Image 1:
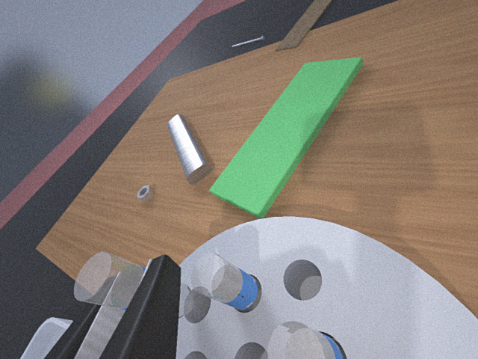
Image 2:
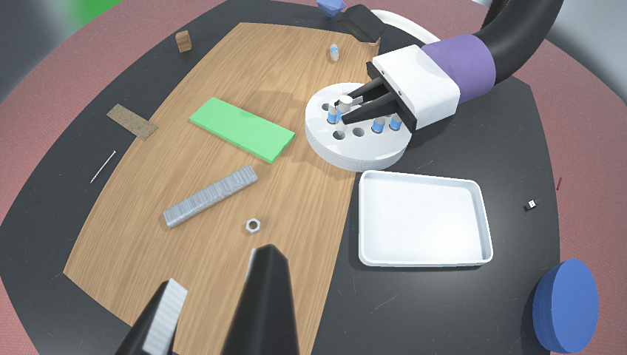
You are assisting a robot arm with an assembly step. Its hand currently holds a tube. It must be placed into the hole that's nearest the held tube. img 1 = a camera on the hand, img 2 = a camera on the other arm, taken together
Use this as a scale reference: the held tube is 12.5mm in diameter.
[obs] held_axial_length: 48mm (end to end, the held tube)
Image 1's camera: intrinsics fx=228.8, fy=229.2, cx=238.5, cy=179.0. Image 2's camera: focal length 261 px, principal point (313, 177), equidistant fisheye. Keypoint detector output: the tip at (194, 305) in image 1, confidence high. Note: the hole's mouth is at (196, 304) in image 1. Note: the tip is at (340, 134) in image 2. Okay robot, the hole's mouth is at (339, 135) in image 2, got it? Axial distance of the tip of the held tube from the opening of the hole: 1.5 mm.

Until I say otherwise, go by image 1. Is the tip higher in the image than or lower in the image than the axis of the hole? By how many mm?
lower, 1 mm

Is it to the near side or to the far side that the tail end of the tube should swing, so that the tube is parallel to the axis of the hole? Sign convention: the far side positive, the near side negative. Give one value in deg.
3

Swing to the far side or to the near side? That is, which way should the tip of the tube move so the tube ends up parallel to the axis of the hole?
near side
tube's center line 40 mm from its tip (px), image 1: (117, 282)
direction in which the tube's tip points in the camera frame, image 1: [0.42, 0.56, 0.71]
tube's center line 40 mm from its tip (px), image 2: (345, 105)
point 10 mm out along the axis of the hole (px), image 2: (340, 128)
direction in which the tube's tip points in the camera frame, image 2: [-0.05, 0.58, 0.82]
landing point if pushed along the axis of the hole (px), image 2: (339, 135)
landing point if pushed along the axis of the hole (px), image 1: (196, 306)

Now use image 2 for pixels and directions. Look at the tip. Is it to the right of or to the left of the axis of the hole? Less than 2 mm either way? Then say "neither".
neither

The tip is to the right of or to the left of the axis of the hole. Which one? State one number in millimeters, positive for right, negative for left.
1
